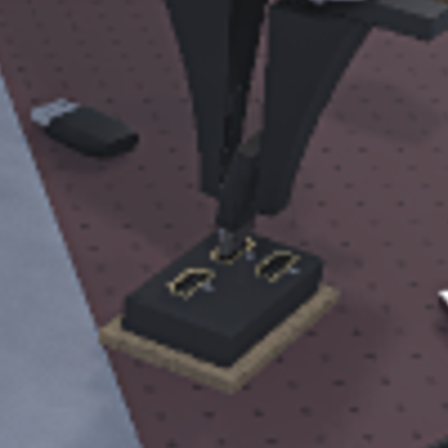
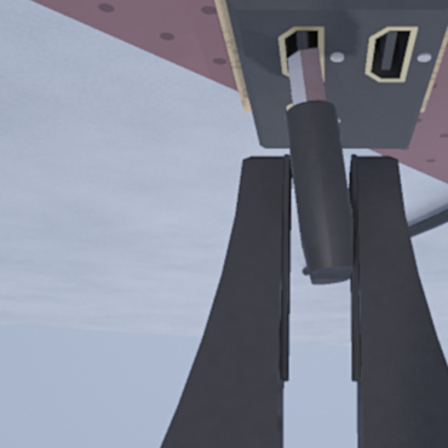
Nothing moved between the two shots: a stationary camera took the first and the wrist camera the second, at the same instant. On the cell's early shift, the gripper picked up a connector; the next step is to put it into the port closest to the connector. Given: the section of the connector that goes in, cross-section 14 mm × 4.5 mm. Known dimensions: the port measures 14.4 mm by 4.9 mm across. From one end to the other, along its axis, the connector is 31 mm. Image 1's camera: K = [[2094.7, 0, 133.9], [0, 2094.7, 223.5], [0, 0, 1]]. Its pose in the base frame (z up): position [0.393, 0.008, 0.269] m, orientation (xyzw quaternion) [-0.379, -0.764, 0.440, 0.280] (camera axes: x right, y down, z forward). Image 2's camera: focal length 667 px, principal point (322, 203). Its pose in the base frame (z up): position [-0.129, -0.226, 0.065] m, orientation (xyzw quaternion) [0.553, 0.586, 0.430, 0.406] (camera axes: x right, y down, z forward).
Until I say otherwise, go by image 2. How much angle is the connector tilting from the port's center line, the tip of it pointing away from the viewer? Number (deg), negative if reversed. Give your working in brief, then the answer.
If it were straight, the connector would be seen about 61° from end-on
It's seen about 64° from end-on
Its rear end leans 64 - 61 = 3° away from the viewer, so its tip points toward the viewer
Answer: -3
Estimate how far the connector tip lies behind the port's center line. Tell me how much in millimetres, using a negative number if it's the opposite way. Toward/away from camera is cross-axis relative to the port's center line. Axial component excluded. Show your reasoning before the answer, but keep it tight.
Image 2: tip at (303, 70), port at (302, 56)
Image 1: tip at (232, 243), port at (231, 249)
Let g be the gap along the axis, d the offset away from image 2's camera, and s the offset to the right in image 2
s ≈ 0.3 mm
In image 2 it looks 2.2 mm out along the axis: 0.87 g + 0.5 d = 2.2
In image 1 it looks 1.5 mm out along the axis: 0.89 g - 0.41 d - 0.21 s = 1.5
Solving: g = 2.1 mm, d = 0.7 mm
Answer: 0.7
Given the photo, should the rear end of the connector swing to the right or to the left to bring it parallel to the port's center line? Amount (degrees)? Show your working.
Tip at (303, 70)
30 mm back along its center line: (329, 266)
If it were straight, that would be at (302, 266)
The difference has a component of 28.0 px to the right
At about 7.24 px/mm, that's 28.0 / 7.24 = 3.9 mm
Its rear end leans asin(3.9 / 30) = 7° that way, so its tip points to the left
Answer: left, 7°
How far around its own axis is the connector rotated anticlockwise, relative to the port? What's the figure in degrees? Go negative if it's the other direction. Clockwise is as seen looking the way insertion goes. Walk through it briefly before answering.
Across its tip, its midline runs from (289, 72) to (318, 69)
Matched to the port, that would run from (289, 72) to (318, 69)
So it's rolled about 0°
Answer: 0
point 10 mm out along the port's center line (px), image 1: (236, 216)
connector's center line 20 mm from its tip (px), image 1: (248, 180)
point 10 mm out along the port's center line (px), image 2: (301, 116)
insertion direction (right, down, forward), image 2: [0.00, -0.95, 0.30]
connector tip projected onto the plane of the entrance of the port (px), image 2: (304, 58)
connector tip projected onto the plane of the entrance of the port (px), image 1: (231, 250)
